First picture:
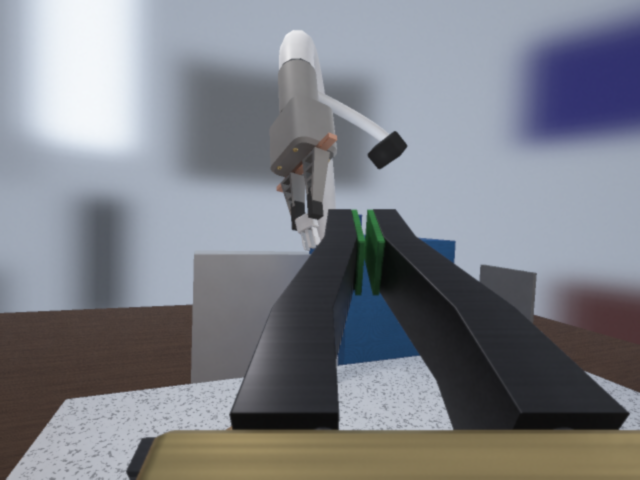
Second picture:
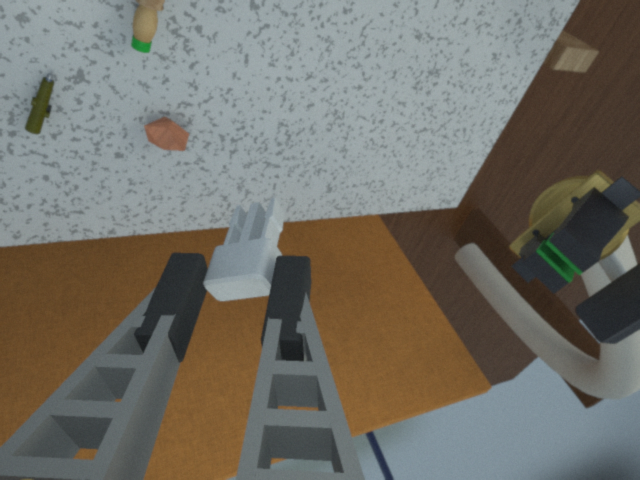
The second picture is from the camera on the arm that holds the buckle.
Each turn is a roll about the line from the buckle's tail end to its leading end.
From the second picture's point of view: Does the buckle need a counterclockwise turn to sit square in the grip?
No
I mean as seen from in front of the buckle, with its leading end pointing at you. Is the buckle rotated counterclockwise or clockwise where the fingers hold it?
Clockwise
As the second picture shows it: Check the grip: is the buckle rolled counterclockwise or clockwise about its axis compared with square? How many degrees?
20° counterclockwise
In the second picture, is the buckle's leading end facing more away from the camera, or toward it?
Away
